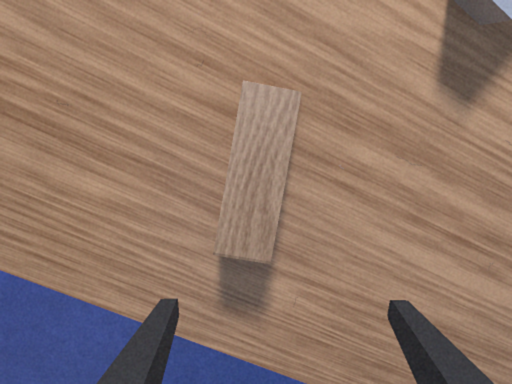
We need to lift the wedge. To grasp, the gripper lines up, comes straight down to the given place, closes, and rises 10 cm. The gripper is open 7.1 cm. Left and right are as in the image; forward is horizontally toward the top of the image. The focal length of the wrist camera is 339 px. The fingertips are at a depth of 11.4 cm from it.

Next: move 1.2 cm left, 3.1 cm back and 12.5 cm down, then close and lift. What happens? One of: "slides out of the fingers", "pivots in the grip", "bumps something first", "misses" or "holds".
holds

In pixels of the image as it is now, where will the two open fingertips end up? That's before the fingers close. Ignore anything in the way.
(202, 223) and (302, 224)

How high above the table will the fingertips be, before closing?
1.1 cm

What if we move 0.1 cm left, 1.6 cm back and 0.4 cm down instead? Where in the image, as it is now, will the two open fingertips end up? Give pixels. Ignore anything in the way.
(182, 334) and (377, 335)

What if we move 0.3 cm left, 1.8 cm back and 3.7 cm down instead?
(193, 284) and (347, 285)

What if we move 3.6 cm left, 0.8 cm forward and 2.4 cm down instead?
(100, 249) and (279, 250)

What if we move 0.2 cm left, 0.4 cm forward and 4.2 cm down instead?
(193, 235) and (351, 235)
